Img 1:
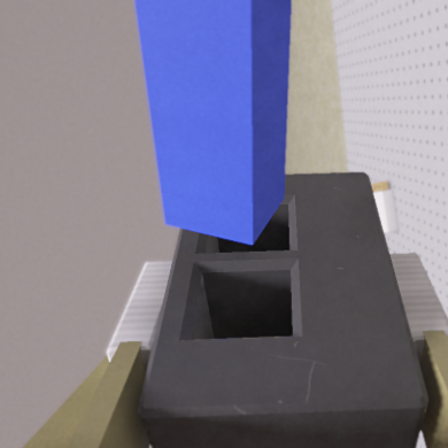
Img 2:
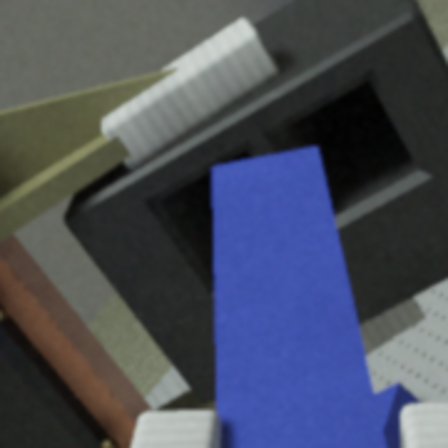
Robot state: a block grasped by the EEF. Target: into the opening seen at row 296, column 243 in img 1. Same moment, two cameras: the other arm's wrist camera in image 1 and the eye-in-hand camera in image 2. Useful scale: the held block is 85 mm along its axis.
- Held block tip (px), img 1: [227, 210]
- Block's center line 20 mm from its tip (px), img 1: [223, 109]
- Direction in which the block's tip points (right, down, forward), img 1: [-0.05, 0.77, 0.64]
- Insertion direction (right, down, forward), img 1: [0.02, 0.75, 0.66]
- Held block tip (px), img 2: [275, 205]
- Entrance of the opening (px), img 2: [229, 222]
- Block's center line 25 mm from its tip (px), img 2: [284, 274]
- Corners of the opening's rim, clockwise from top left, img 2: [157, 204], [246, 153], [300, 239], [214, 286]
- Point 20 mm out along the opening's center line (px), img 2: [224, 268]
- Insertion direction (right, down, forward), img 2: [-0.07, -0.53, 0.84]
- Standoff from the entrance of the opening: 12 mm
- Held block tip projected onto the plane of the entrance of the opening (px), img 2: [276, 179]
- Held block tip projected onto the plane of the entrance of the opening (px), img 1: [233, 259]
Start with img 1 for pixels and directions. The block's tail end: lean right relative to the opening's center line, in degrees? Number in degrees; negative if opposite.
+4
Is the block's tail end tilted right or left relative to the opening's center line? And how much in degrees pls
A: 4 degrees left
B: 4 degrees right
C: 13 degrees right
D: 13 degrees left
B
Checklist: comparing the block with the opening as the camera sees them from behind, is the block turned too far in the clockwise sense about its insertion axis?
Yes
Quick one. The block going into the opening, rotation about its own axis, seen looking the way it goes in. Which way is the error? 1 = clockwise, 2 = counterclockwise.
1
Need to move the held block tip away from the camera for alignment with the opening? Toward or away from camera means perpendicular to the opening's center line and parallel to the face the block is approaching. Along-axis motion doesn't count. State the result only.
No
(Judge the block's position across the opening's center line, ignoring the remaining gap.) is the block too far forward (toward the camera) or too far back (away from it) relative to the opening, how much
too far back, 11 mm
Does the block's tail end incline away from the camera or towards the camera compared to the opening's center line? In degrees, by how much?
Away, 1 degree
